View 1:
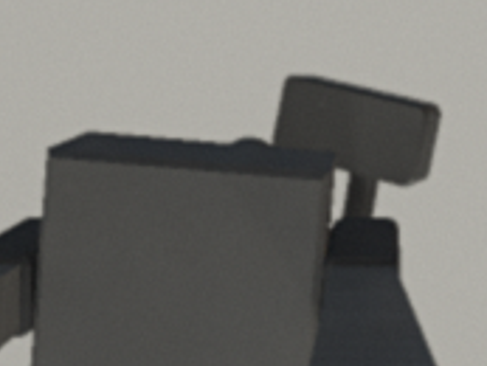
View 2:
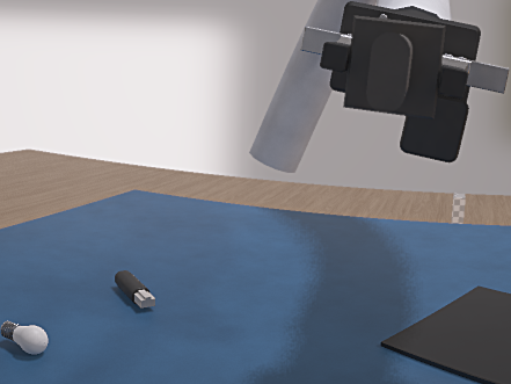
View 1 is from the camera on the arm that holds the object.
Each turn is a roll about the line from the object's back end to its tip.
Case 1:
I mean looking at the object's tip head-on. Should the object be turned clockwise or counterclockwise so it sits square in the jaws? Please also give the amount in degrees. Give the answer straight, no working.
5° clockwise
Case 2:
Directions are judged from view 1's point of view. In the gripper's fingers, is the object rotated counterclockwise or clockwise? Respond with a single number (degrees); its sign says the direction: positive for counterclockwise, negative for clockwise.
-5
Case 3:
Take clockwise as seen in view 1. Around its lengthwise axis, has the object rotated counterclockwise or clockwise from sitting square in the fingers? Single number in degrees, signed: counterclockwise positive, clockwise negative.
-5
